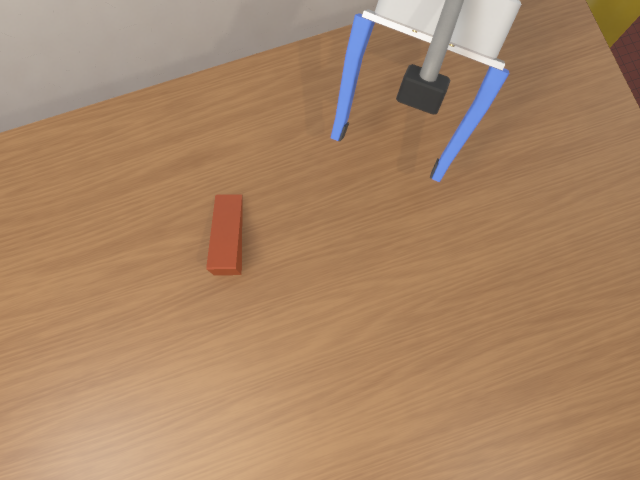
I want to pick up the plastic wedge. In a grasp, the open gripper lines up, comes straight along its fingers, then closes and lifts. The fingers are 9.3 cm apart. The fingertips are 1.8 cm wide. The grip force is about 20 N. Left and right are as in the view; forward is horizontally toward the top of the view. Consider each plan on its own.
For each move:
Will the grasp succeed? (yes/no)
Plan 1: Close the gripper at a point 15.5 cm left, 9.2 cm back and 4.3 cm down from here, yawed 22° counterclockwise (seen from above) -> yes
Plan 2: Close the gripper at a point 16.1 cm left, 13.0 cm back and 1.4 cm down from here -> no
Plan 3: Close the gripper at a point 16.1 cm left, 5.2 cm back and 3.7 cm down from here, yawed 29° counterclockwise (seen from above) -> no
